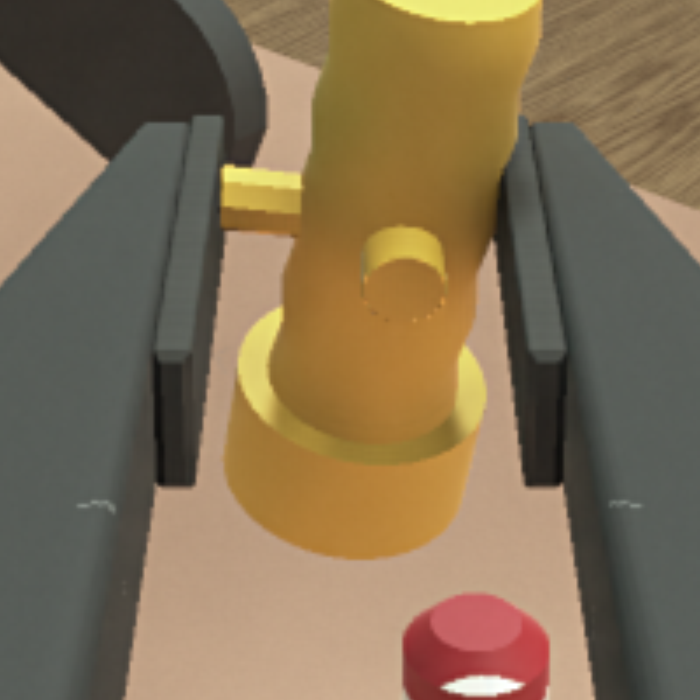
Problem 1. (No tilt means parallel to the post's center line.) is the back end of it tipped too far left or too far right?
right
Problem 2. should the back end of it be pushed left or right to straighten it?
left
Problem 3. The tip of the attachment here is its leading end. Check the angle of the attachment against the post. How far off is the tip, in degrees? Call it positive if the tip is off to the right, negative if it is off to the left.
-9°
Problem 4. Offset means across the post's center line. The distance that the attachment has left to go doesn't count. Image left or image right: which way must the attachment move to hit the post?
Image right
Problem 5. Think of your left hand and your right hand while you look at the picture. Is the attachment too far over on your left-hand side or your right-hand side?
It's too far over on the left-hand side.
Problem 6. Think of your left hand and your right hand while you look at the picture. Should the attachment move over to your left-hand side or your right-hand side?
It should move over to the right-hand side.
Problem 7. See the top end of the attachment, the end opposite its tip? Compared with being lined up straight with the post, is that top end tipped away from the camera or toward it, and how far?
Toward the camera, 9 degrees.
